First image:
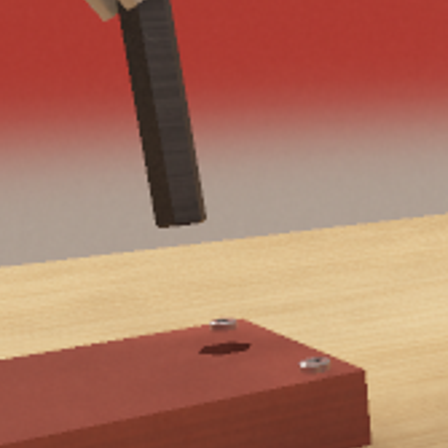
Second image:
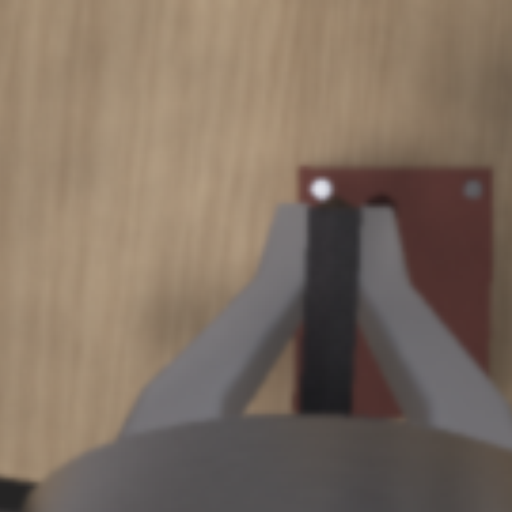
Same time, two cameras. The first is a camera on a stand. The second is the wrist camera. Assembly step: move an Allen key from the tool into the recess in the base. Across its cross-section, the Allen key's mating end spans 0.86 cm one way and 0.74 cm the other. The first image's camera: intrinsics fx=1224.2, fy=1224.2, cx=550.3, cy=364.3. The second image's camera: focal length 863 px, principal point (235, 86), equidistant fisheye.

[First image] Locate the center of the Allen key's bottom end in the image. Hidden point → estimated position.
(182, 224)
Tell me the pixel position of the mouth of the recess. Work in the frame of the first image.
(225, 348)
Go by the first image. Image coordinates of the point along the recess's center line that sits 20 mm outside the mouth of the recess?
(210, 225)
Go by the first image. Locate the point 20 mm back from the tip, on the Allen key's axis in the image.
(161, 102)
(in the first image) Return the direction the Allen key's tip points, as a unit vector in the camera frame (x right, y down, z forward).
[0.11, 0.97, 0.20]
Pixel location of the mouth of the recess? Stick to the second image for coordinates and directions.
(380, 210)
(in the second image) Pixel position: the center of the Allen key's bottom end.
(334, 213)
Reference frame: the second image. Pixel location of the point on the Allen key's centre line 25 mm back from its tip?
(334, 219)
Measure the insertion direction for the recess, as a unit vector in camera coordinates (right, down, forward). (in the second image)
[0.03, 0.12, 0.99]
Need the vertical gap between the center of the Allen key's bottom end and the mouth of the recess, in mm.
19
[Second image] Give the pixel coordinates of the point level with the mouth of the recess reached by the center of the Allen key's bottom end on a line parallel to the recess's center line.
(327, 211)
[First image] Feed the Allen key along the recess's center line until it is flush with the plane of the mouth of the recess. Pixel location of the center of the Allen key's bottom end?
(195, 335)
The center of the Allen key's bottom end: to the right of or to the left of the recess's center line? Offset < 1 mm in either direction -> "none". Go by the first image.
Left
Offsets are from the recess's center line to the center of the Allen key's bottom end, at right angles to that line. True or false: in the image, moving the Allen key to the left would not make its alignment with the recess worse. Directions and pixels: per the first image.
False
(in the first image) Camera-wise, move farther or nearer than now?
Nearer
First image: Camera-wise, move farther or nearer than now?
Nearer
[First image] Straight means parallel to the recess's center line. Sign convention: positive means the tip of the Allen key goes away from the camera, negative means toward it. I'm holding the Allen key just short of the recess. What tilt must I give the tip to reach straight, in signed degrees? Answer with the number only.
4
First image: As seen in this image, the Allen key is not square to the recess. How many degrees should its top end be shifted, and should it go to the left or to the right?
3 degrees, to the right
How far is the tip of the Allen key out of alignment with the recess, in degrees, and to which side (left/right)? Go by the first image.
3 degrees, right
